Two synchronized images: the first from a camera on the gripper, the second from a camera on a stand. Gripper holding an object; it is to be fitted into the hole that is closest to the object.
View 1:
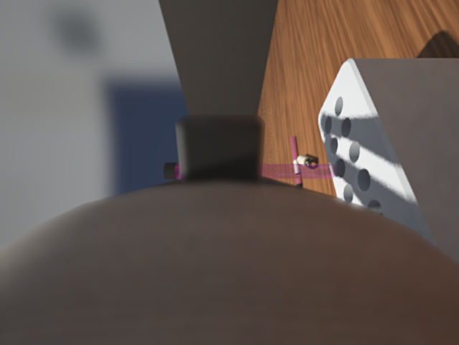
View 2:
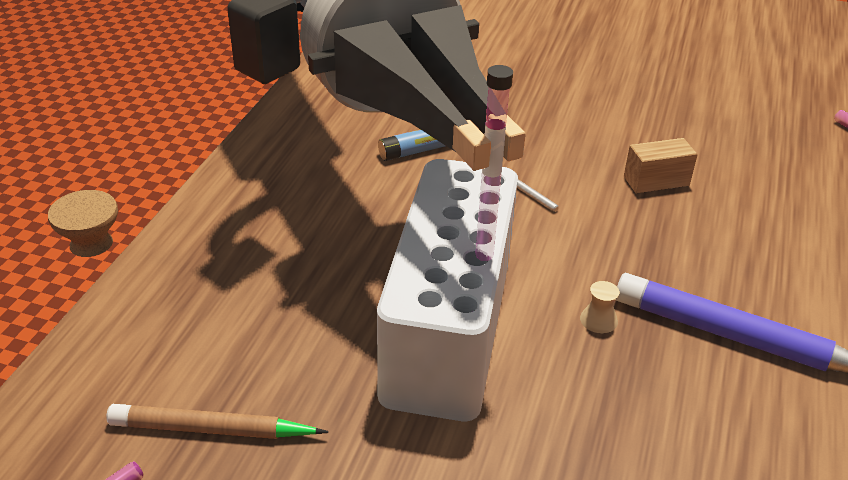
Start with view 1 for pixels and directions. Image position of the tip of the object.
(333, 171)
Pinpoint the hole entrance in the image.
(339, 168)
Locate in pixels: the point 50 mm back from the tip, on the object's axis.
(247, 171)
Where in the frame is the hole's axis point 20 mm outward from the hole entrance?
(304, 168)
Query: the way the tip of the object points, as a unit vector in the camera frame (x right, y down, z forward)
[1.00, 0.00, 0.00]
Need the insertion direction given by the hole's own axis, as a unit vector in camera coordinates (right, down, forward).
[1.00, 0.00, 0.00]
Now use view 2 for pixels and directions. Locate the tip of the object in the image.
(484, 255)
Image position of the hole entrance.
(475, 257)
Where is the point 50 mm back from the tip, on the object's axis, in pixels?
(492, 167)
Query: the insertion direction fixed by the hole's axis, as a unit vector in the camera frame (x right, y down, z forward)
[-0.02, 0.77, 0.64]
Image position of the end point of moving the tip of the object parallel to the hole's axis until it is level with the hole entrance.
(484, 259)
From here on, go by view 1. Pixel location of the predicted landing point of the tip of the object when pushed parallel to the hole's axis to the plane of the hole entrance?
(336, 171)
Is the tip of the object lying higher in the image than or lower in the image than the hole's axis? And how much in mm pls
Lower, 1.7 mm
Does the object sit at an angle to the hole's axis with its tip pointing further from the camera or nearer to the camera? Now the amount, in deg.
0°
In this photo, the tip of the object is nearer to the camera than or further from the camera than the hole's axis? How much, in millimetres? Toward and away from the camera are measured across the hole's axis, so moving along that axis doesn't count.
Further, 3.5 mm
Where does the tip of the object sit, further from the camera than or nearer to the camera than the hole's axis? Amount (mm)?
Further, 3.5 mm
